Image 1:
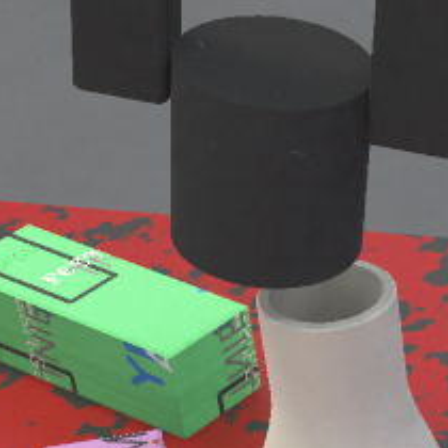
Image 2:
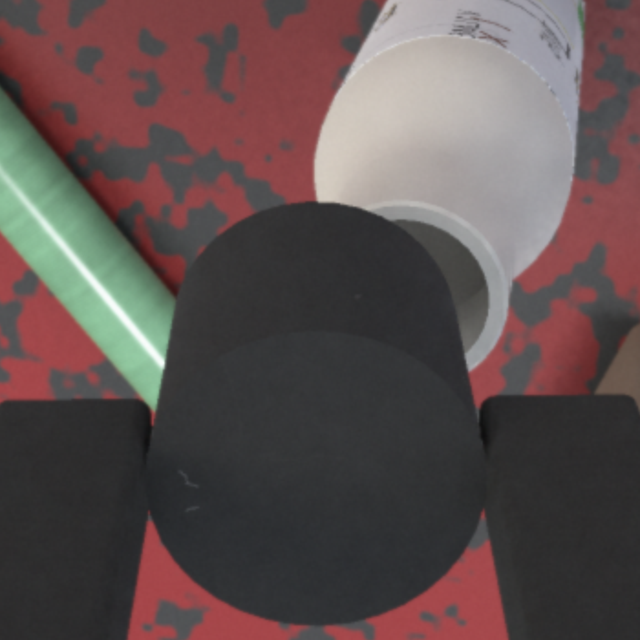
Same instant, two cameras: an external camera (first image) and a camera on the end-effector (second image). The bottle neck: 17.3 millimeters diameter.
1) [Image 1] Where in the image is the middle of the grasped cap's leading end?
(267, 238)
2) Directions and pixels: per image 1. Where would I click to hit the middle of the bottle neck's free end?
(326, 292)
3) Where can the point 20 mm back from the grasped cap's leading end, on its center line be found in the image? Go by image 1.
(273, 90)
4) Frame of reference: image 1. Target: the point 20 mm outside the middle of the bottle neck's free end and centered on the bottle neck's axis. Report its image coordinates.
(306, 146)
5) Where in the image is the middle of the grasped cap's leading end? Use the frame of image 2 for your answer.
(314, 333)
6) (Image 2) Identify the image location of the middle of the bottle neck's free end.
(404, 298)
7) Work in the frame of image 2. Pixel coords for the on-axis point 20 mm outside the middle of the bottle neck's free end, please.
(371, 409)
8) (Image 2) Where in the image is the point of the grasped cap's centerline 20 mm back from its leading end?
(315, 458)
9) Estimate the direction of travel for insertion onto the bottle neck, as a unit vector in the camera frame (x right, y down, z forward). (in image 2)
[0.18, -0.44, 0.88]
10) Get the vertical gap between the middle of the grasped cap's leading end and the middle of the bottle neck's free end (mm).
8 mm
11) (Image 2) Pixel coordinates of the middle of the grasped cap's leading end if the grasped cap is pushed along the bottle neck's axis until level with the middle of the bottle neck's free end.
(329, 296)
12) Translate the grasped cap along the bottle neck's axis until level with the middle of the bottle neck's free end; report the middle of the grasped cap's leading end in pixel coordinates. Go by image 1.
(275, 291)
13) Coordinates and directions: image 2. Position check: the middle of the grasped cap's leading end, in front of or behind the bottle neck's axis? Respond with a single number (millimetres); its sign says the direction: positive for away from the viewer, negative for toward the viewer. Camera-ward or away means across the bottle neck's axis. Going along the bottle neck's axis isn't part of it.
2
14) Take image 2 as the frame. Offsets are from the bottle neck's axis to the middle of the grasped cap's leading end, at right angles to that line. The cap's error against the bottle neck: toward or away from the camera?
Away
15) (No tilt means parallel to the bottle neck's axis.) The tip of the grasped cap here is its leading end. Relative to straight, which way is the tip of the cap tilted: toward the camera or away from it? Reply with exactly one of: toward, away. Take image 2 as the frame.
away
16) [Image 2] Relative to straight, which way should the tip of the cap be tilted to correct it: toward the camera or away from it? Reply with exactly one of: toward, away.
toward
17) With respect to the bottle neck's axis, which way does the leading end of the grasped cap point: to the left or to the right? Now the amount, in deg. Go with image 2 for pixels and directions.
Left, 10°
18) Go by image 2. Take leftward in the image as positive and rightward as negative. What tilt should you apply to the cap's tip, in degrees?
-10°
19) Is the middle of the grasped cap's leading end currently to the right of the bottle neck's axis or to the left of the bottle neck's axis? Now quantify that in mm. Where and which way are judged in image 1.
Left, 6 mm
